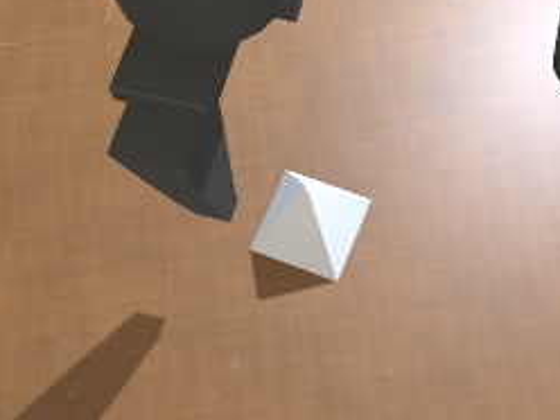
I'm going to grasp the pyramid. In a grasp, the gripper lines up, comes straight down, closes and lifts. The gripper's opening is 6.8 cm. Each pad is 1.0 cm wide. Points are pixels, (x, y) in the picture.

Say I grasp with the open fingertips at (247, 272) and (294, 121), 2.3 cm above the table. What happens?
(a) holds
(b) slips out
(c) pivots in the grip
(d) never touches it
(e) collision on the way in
d
